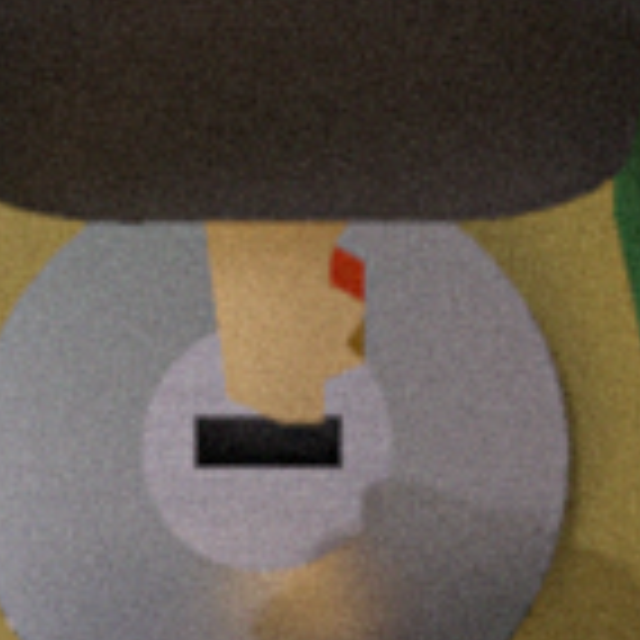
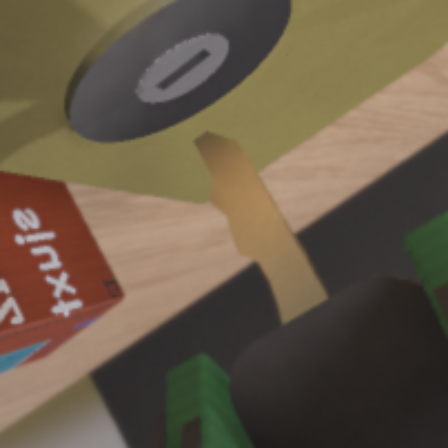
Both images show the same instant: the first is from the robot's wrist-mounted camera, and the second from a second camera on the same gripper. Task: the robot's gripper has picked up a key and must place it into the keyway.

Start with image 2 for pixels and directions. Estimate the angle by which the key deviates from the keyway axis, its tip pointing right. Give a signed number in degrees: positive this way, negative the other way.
-0.5

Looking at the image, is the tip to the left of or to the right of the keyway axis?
left

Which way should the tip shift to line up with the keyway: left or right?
right
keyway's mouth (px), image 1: (268, 442)
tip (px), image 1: (301, 400)
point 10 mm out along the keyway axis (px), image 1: (262, 373)
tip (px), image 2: (202, 137)
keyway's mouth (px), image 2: (183, 70)
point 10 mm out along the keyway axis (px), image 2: (222, 138)
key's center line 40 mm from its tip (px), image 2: (374, 429)
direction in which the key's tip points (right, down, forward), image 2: [-0.49, -0.86, 0.12]
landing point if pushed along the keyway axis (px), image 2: (168, 77)
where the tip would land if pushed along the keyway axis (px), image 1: (304, 459)

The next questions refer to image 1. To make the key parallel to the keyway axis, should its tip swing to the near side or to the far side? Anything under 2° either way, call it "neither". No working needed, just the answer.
neither
